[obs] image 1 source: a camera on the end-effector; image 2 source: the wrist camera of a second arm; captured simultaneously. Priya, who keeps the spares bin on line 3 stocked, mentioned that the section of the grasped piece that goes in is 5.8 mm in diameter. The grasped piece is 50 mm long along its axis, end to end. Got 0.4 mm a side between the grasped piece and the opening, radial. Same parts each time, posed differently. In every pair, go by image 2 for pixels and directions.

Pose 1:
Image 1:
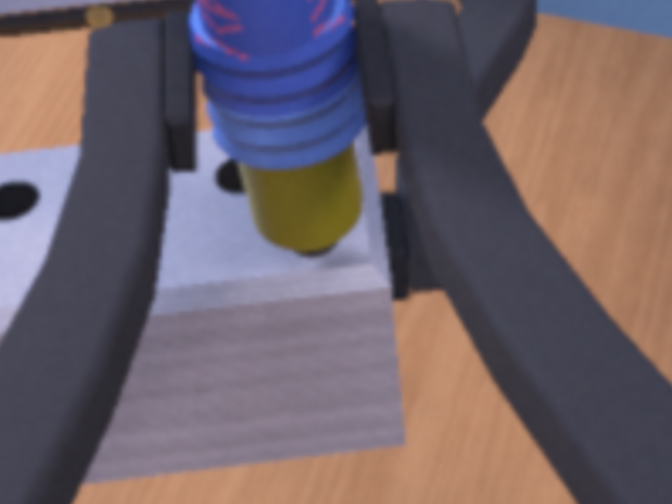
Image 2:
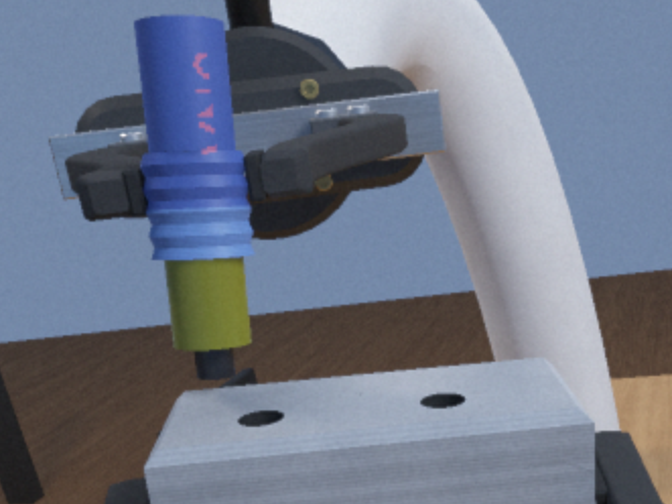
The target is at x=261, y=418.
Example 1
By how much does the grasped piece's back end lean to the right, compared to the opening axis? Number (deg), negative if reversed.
3
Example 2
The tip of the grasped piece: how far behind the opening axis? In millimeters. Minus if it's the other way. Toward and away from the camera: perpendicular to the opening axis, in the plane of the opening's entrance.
15
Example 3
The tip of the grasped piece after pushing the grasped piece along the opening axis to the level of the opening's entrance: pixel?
x=219, y=392

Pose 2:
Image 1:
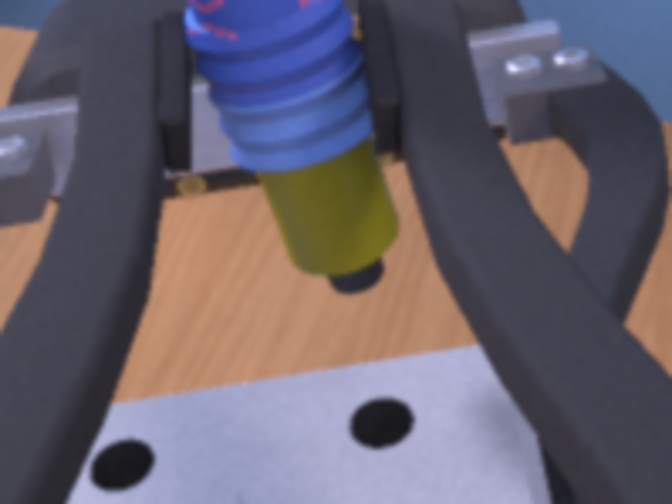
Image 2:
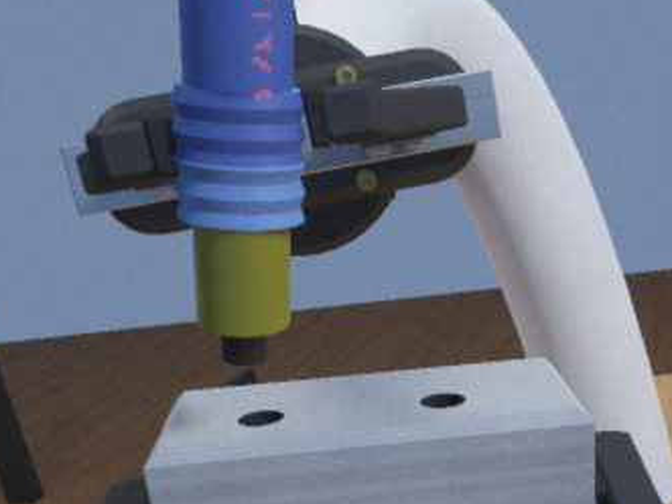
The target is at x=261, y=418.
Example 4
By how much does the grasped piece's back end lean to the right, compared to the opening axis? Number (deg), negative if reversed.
7
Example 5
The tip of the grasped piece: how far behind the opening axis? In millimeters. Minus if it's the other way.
-9
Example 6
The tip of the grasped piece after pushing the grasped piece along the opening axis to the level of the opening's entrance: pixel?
x=257, y=440
